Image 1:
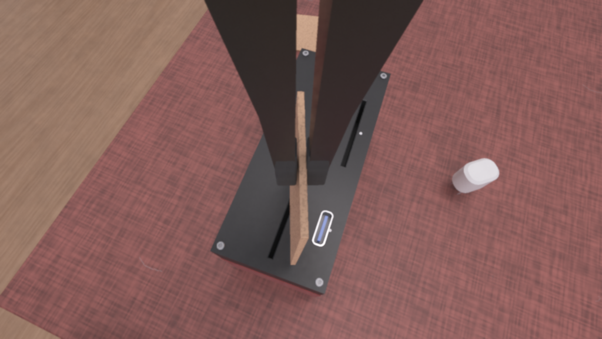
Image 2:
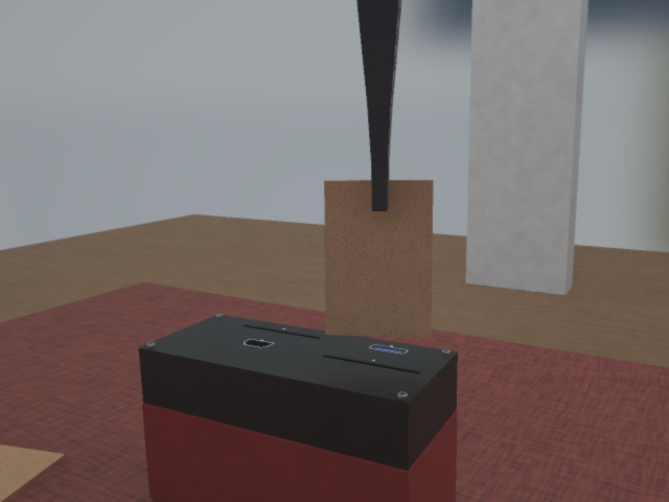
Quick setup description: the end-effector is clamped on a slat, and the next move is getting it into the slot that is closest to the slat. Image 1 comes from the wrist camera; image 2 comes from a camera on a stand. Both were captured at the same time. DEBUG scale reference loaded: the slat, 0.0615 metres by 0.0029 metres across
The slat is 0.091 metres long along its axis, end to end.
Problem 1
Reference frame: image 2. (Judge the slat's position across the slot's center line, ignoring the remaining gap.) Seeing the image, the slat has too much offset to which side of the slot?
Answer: The right
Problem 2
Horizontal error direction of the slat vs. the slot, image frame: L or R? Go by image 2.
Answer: R
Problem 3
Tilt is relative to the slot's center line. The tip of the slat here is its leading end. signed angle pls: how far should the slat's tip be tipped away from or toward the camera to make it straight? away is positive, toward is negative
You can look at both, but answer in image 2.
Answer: +2.8°
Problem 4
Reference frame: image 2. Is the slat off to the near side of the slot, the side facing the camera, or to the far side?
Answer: far
